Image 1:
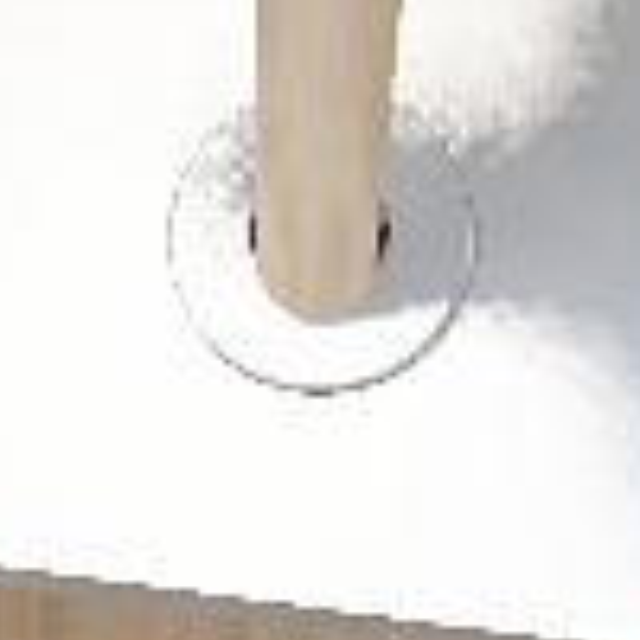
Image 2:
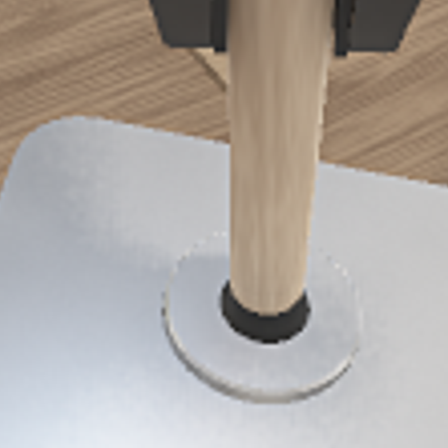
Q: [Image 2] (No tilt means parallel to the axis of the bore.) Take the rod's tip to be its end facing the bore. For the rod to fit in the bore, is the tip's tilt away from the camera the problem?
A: Yes

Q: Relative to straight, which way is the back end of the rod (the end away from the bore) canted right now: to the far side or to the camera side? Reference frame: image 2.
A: Camera side

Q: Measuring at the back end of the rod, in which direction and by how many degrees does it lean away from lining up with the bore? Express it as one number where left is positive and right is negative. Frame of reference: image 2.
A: +4.9°

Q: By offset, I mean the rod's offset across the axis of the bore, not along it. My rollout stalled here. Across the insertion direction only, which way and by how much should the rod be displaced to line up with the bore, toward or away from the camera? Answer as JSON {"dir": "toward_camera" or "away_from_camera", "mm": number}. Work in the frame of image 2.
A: {"dir": "toward_camera", "mm": 2.4}

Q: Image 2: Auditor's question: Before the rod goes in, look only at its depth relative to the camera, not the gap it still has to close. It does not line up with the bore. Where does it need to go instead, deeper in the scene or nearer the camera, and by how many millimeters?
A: Nearer the camera, 2.4 mm

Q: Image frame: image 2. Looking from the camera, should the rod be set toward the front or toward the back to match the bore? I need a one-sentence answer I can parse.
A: It should be set toward the front.
